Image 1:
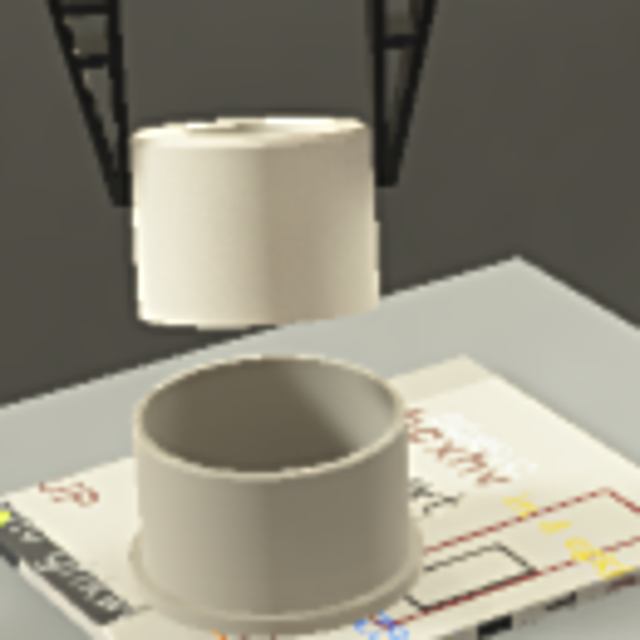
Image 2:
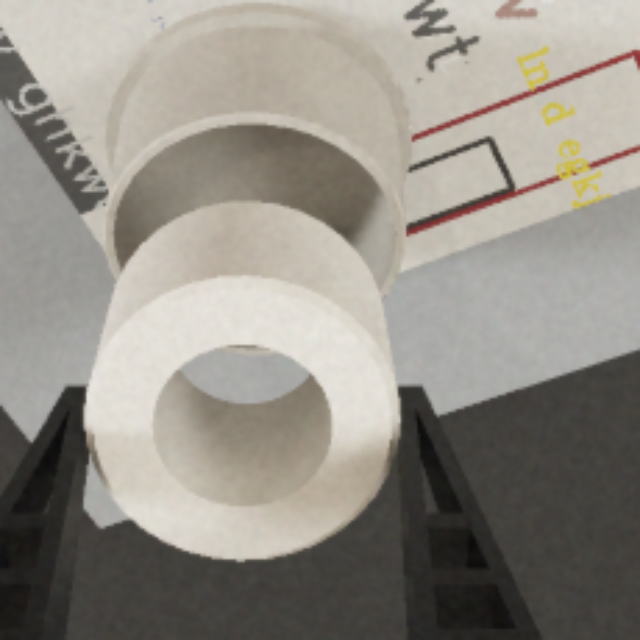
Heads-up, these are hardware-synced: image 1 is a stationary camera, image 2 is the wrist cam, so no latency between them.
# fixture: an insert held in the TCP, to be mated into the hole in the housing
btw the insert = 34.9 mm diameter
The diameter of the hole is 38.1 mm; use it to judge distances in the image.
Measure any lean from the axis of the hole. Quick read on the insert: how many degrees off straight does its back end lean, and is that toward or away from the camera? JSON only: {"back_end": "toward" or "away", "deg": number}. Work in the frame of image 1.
{"back_end": "away", "deg": 17.2}
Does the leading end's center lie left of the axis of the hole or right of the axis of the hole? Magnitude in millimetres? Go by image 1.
0 mm
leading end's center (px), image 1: (260, 309)
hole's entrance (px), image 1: (269, 413)
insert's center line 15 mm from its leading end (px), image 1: (254, 205)
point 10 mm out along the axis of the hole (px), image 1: (266, 352)
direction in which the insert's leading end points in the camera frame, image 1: [0.04, 0.97, 0.25]
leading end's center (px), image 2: (246, 332)
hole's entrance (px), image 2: (254, 242)
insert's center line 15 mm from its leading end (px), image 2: (244, 383)
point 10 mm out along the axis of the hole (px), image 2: (252, 289)
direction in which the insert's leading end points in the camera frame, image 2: [-0.02, -0.33, 0.94]
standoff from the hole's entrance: 17 mm
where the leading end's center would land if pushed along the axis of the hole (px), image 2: (250, 247)
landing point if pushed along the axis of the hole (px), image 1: (266, 416)
